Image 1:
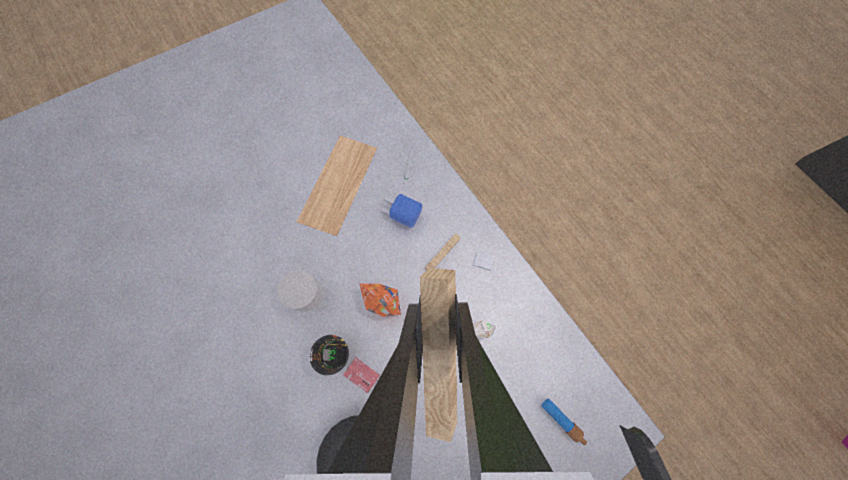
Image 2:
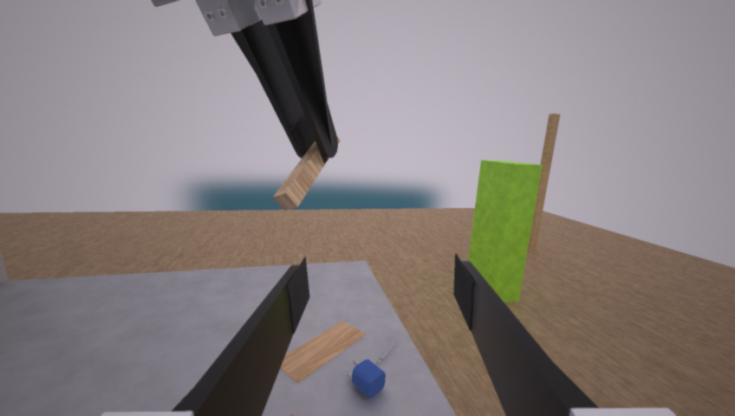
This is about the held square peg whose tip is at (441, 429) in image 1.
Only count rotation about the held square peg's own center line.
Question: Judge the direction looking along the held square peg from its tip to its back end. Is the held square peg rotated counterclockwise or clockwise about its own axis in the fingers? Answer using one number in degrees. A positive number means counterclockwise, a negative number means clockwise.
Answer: 17

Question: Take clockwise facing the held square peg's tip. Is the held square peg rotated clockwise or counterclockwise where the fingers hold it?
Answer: counterclockwise
